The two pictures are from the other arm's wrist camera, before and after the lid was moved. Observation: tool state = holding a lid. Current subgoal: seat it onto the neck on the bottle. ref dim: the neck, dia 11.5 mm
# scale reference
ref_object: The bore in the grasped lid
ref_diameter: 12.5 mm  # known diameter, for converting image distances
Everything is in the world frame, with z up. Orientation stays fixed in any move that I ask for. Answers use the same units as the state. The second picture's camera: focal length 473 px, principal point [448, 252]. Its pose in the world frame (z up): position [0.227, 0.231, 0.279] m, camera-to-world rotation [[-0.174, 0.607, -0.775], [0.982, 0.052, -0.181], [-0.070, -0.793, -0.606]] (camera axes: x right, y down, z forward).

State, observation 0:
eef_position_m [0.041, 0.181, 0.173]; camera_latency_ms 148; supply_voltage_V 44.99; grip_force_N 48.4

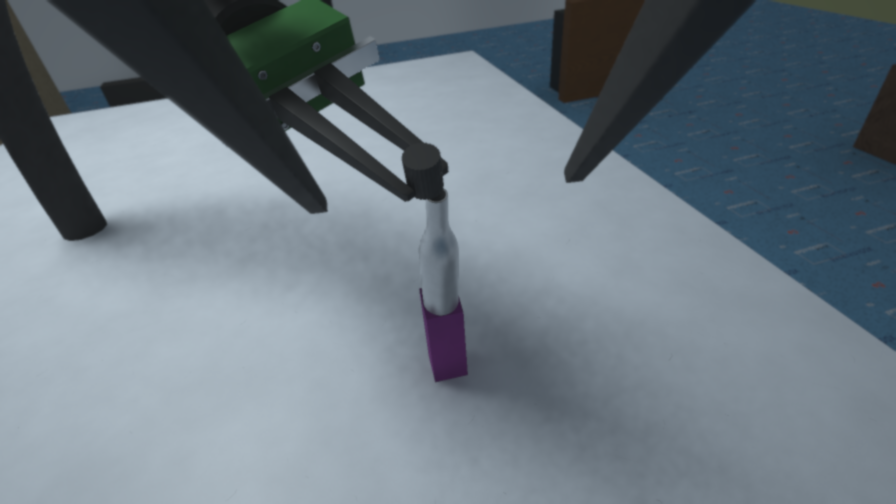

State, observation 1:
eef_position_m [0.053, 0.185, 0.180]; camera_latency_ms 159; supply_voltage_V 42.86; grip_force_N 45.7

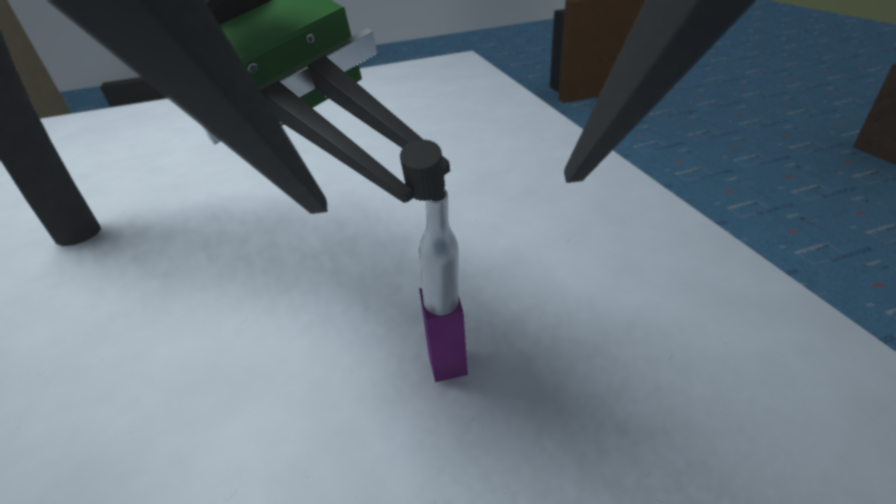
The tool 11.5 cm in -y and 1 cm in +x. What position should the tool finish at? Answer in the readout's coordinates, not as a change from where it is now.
[0.063, 0.070, 0.180]
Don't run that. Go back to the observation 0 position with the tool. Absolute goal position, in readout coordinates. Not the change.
[0.041, 0.181, 0.173]
